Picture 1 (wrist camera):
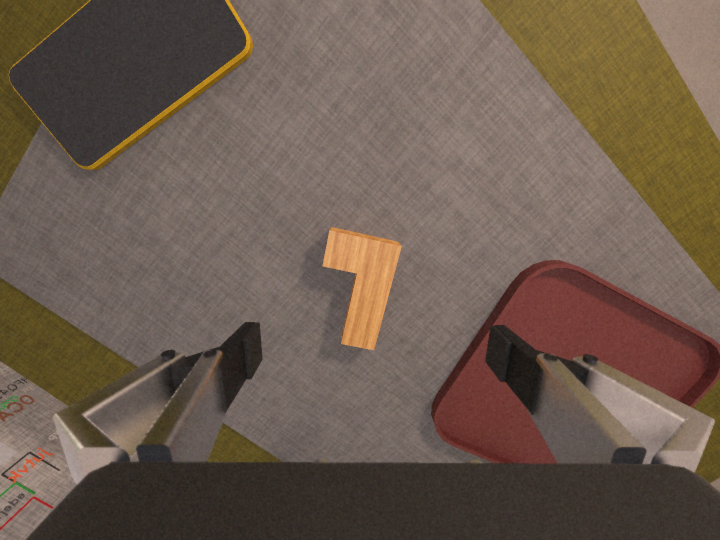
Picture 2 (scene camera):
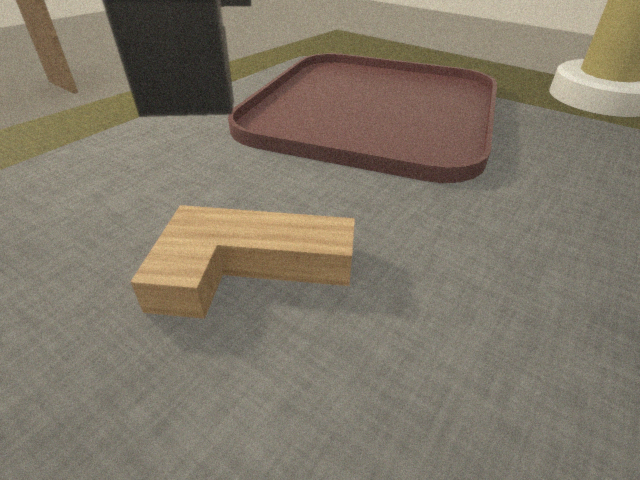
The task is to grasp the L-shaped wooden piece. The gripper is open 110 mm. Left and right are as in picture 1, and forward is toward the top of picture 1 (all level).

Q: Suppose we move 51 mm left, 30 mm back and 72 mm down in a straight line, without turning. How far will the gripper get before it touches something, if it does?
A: All the way
